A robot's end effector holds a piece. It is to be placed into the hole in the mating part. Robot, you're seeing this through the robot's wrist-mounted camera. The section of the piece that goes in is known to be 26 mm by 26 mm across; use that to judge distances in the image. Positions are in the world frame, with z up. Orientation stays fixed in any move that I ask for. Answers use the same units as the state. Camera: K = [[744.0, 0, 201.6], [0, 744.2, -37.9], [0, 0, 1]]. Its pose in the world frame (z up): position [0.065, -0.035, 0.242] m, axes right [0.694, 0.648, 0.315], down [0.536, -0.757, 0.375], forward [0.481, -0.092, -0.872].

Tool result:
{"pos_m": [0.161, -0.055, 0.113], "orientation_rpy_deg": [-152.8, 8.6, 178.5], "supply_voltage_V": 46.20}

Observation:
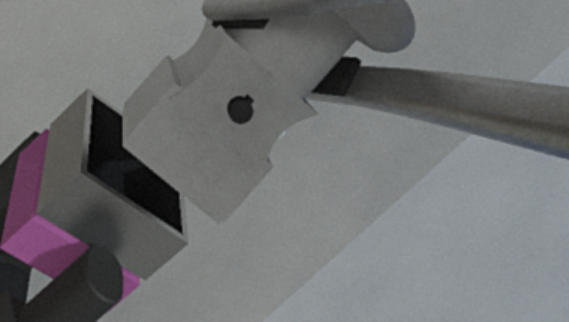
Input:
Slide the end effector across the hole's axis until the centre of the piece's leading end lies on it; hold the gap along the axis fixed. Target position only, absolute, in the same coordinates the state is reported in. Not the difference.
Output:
[0.163, -0.053, 0.103]
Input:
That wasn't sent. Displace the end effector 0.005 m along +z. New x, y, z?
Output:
[0.161, -0.055, 0.118]
